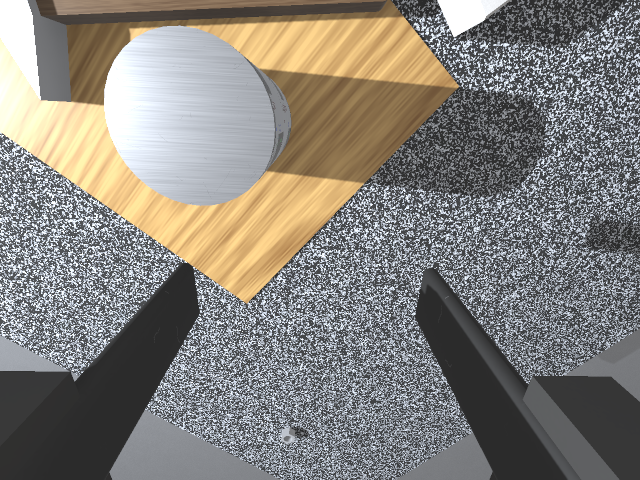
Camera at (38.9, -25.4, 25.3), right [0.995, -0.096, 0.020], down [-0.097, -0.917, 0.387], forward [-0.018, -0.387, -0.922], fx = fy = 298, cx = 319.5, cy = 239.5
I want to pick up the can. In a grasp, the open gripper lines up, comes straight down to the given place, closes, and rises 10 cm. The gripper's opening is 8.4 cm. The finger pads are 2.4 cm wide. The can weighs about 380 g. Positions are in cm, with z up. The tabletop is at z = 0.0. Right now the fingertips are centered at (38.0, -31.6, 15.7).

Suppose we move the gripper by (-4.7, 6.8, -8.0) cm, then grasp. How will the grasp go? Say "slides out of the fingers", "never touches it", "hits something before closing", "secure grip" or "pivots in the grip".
secure grip

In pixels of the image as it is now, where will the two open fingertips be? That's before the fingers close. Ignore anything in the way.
(131, 110) and (288, 116)
